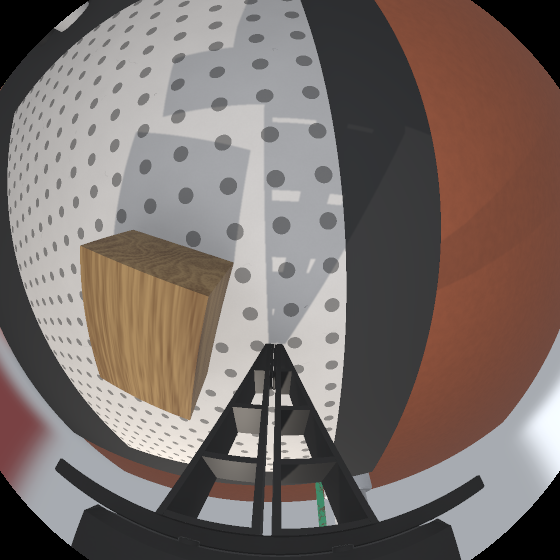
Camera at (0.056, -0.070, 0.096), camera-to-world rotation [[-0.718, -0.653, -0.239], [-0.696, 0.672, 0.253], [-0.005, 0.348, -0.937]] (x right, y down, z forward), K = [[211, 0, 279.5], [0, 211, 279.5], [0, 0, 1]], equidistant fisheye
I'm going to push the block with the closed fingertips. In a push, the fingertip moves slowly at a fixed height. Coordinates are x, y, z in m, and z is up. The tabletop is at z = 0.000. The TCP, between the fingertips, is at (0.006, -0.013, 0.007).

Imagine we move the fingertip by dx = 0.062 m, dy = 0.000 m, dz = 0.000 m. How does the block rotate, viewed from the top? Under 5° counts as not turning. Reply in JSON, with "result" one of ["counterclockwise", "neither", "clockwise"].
{"result": "counterclockwise"}
